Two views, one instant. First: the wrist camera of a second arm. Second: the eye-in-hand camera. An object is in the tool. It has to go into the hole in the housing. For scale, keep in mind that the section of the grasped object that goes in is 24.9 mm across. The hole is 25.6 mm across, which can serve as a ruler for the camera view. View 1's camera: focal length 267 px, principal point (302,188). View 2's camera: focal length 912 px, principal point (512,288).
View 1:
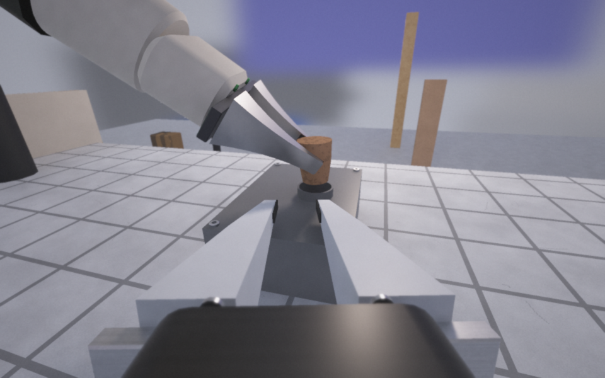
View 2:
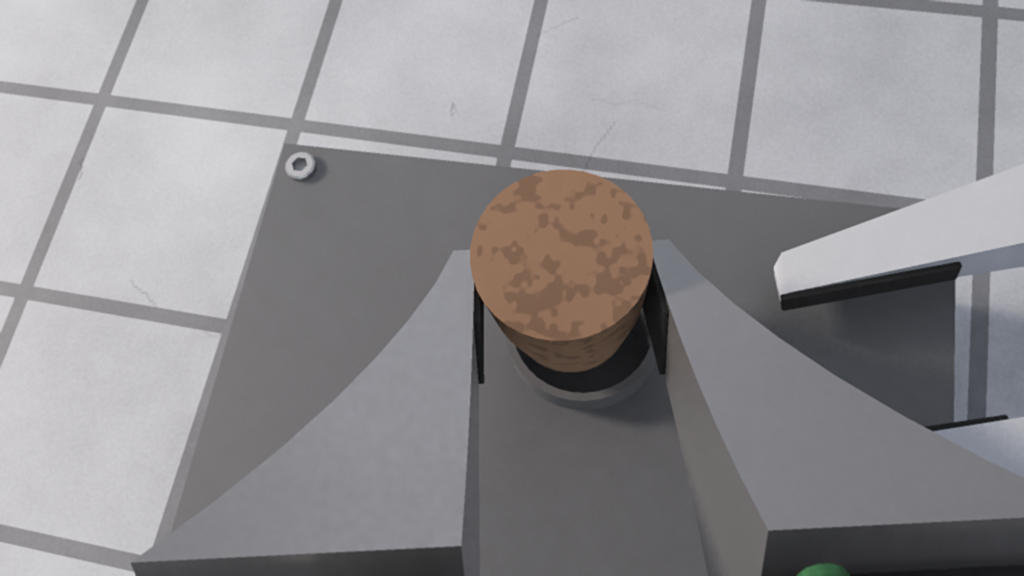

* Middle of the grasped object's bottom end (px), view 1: (315,179)
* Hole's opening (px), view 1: (315,186)
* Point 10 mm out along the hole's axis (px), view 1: (315,174)
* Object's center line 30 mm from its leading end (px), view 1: (314,142)
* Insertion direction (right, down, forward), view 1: [0.01, 0.92, 0.40]
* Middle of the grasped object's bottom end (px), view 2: (570,316)
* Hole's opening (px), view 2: (582,324)
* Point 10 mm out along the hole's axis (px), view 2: (580,305)
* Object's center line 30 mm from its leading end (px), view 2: (561,256)
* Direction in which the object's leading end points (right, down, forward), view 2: [0.11, 0.32, 0.94]
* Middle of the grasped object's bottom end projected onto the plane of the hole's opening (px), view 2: (572,324)
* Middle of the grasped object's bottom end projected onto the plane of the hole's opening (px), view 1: (315,185)
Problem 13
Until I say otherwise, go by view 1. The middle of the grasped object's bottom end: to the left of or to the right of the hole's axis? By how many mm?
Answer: 0 mm
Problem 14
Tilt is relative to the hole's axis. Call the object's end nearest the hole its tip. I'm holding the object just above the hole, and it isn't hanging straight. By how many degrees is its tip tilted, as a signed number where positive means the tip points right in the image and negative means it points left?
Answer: 2°
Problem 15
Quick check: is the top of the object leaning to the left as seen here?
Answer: Yes.
